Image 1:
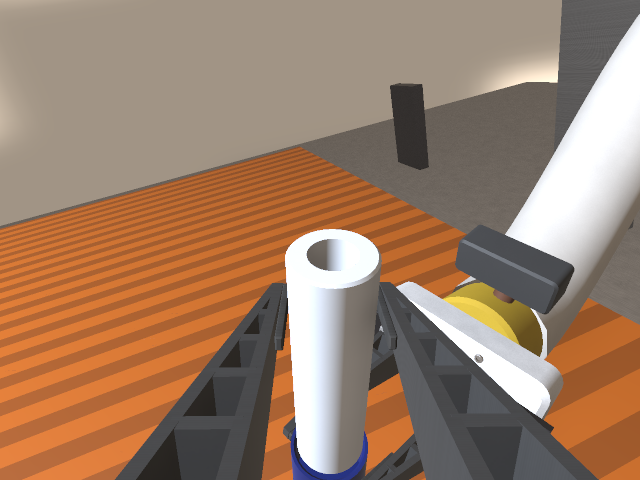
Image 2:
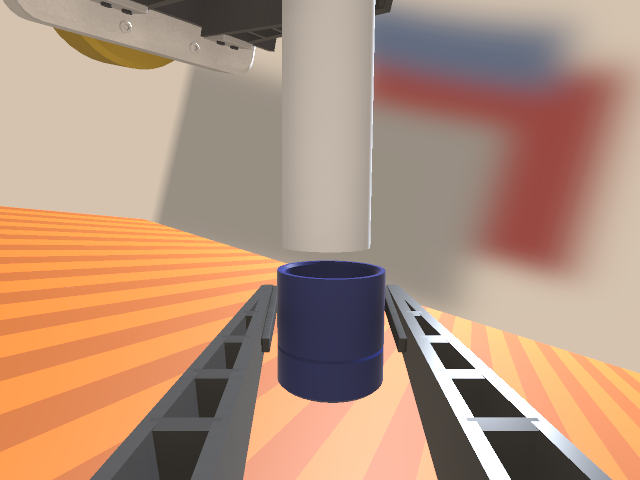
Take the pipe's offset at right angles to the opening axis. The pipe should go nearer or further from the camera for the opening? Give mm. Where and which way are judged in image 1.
Further, 2.2 mm.
